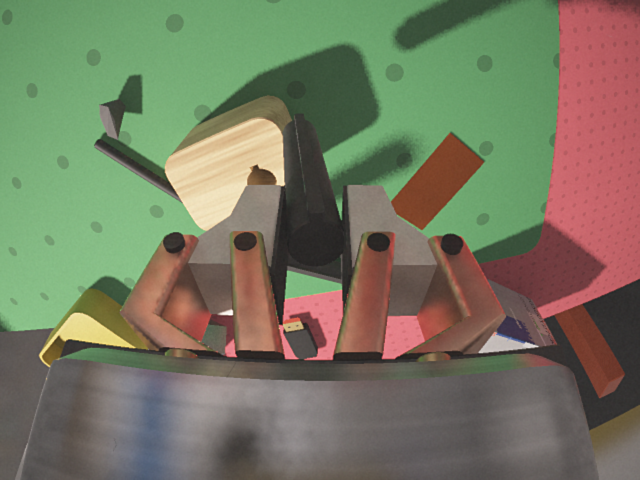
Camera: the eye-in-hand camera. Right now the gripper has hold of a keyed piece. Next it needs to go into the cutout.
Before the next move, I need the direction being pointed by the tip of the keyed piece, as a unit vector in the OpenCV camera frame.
[-0.10, -0.59, 0.80]
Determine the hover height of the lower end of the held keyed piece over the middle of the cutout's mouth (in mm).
11.1 mm
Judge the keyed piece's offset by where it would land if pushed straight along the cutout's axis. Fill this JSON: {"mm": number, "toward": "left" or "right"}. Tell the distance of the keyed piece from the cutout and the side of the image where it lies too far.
{"mm": 12.5, "toward": "right"}
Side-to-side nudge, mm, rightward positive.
-12.5 mm
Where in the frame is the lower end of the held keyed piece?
(299, 134)
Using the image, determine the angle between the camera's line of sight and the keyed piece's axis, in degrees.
20°
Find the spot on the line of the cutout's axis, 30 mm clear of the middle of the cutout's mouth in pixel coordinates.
(254, 218)
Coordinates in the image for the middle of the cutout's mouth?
(261, 182)
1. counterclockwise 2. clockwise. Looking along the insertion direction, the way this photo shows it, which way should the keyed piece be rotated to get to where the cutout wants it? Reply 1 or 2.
1
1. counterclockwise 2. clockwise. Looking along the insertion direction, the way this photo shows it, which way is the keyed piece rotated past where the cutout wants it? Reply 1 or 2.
2
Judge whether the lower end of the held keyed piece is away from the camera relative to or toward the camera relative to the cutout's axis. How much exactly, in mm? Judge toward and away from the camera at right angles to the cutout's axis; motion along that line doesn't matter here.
toward, 29.3 mm
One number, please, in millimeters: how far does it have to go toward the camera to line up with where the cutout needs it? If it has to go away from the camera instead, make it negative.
-29.3 mm
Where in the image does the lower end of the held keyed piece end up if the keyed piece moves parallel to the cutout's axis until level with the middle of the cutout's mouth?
(299, 125)
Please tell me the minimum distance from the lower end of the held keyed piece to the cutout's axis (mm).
31.9 mm
